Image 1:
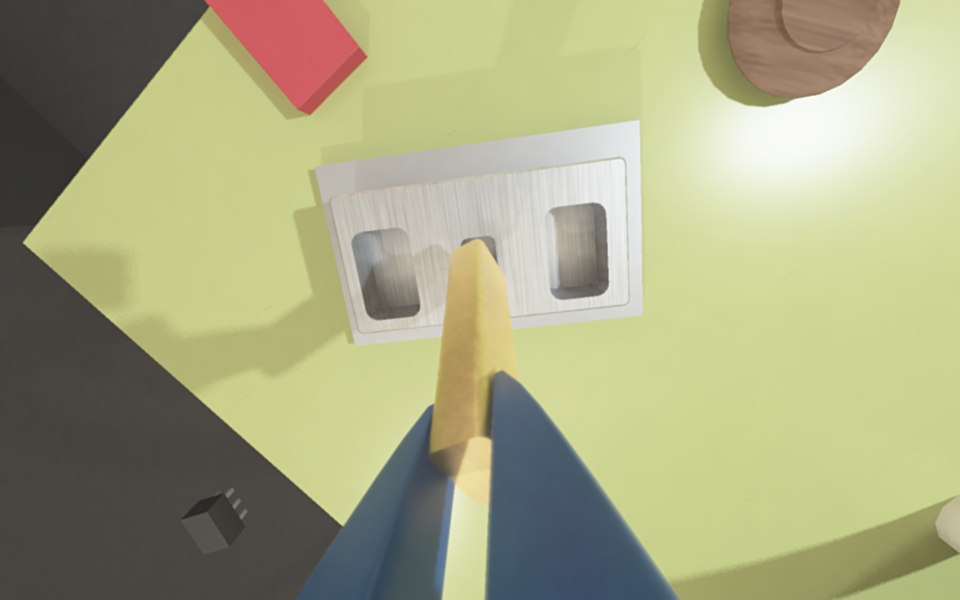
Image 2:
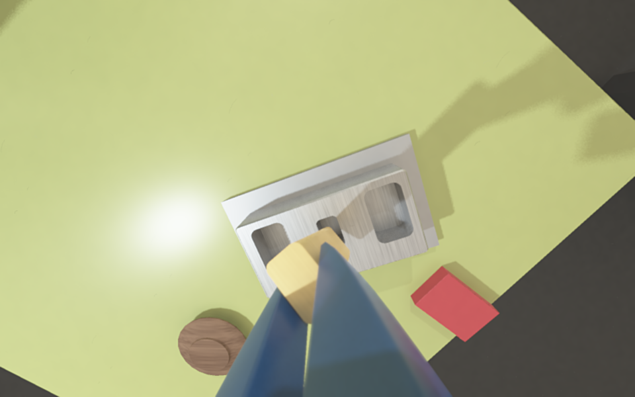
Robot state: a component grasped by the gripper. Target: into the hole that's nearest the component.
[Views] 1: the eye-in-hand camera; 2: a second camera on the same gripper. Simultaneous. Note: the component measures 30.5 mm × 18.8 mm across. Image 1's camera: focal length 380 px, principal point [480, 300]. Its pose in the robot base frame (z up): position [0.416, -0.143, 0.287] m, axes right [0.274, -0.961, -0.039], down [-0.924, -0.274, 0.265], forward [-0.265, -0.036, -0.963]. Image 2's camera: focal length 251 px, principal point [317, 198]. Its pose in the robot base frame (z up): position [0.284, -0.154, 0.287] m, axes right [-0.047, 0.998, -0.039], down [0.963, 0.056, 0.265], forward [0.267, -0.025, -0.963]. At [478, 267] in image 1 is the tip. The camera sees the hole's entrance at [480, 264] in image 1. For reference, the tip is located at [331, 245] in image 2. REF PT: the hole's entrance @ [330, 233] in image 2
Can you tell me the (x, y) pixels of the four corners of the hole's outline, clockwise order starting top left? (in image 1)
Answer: [459, 239], [494, 234], [500, 288], [467, 292]
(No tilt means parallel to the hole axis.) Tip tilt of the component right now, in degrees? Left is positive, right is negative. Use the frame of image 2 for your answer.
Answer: -6°
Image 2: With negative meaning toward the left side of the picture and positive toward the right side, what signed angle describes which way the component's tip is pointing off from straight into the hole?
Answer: +6°
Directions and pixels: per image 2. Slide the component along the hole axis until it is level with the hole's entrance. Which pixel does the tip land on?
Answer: [331, 235]
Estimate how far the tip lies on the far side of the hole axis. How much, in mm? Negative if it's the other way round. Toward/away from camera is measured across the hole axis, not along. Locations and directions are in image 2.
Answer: 2.1
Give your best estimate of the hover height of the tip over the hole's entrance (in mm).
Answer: 22.6
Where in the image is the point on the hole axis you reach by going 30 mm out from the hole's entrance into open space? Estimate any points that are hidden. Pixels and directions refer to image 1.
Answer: [478, 274]
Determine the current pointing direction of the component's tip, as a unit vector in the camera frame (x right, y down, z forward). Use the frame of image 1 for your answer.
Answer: [-0.01, -0.57, 0.82]
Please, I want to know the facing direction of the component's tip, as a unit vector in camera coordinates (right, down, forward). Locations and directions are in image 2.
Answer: [0.16, 0.05, 0.99]
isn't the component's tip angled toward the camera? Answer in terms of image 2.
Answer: no
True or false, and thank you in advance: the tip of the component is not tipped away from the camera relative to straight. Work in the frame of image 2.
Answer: False
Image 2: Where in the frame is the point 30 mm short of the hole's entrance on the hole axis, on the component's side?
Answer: [331, 247]
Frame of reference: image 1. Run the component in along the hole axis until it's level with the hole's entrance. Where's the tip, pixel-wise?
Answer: [480, 260]
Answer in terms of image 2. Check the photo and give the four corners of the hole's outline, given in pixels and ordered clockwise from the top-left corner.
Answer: [314, 221], [335, 214], [346, 244], [326, 250]
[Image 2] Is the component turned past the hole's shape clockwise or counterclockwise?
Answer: counterclockwise
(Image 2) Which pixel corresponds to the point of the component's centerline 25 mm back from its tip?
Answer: [328, 250]
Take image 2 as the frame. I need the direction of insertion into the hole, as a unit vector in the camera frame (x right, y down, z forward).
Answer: [0.04, -0.27, 0.96]
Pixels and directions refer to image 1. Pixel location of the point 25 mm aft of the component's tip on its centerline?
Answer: [479, 294]
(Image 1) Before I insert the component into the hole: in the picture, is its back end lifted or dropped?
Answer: Dropped
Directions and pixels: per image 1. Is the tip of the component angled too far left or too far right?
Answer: Too far left
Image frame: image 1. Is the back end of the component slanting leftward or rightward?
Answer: It slants rightward.
